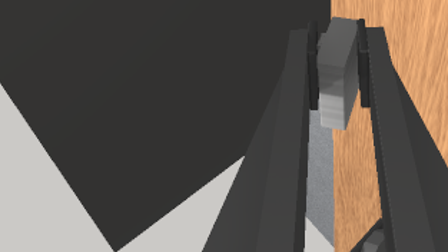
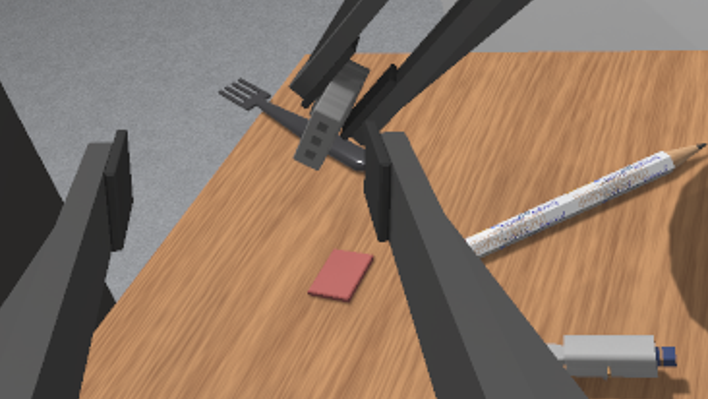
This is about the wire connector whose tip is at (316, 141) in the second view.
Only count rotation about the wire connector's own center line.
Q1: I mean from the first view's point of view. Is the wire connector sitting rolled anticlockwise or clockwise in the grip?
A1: Clockwise
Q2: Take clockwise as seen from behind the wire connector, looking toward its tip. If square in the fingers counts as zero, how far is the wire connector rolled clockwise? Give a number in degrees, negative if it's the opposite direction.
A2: 16
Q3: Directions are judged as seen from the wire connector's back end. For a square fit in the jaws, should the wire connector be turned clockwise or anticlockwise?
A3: Anticlockwise
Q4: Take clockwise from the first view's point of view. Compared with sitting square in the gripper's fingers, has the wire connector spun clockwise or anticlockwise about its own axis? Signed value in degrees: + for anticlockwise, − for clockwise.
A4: -16
